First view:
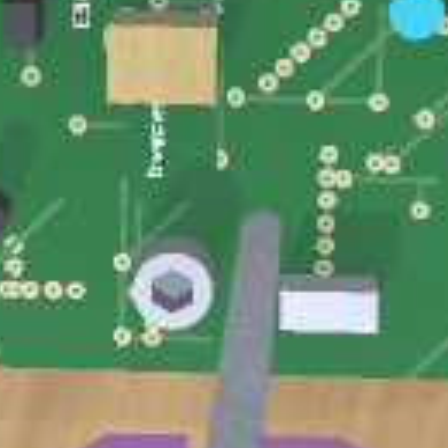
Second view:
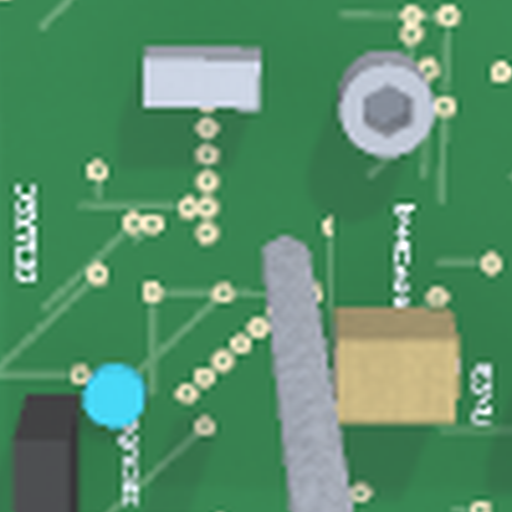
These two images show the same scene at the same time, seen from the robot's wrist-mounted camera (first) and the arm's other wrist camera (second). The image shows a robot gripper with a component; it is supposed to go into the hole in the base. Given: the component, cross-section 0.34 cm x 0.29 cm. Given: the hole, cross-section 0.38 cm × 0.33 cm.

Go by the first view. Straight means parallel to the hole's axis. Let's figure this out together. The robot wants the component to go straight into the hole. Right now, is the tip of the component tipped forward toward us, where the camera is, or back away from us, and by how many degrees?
Back away from us, 2 degrees.

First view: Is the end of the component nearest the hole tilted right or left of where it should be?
right

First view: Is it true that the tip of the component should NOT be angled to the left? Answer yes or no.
no

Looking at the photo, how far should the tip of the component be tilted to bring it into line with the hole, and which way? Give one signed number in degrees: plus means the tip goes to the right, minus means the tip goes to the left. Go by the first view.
-2°

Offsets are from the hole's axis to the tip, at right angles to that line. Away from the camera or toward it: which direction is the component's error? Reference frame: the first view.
Toward the camera.

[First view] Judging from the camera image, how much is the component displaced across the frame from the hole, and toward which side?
6.8 mm toward the right
